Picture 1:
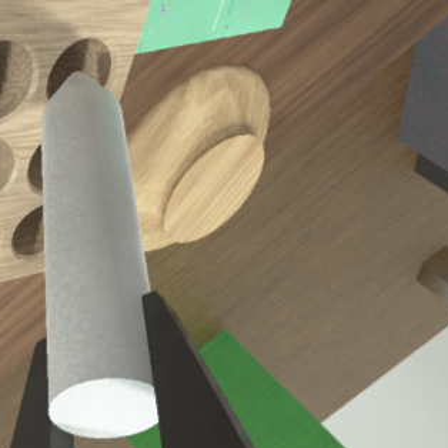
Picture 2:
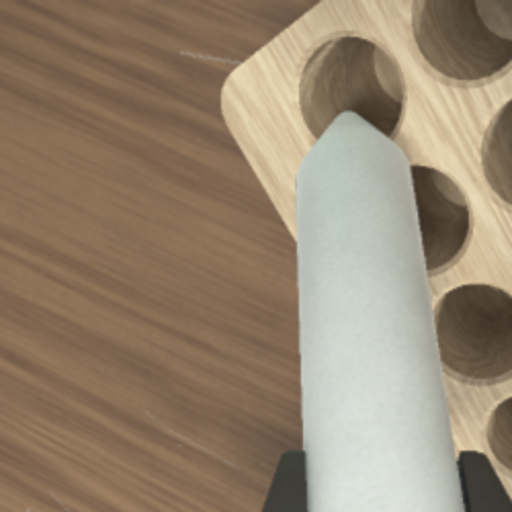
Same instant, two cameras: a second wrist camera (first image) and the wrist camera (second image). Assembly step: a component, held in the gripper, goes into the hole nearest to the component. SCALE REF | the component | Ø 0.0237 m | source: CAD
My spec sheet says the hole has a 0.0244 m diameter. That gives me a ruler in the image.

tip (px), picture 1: [77, 80]
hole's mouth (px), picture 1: [82, 78]
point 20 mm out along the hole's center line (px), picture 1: [118, 109]
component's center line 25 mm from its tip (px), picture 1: [82, 129]
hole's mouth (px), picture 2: [347, 98]
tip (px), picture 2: [347, 124]
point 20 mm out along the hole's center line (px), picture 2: [312, 119]
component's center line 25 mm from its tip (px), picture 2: [354, 194]
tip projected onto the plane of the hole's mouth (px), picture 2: [352, 120]
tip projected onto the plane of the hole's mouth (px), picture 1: [71, 75]
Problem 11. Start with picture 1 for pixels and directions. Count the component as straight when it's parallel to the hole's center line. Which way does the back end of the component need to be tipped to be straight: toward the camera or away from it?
The back end needs to be tipped away from the camera.
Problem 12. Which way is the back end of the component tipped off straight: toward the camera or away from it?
The back end is tipped toward the camera.
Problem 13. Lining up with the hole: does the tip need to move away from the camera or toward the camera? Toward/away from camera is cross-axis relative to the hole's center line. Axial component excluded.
away
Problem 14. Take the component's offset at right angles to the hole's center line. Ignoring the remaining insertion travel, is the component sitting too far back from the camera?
No.
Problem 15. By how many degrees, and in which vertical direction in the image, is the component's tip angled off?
22° up
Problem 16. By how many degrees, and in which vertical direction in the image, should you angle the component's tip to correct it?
22° down
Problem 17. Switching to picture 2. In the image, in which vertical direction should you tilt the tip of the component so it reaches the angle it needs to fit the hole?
Down
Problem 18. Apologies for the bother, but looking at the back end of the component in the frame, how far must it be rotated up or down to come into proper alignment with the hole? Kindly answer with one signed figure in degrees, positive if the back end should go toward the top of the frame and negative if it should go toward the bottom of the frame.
+18°
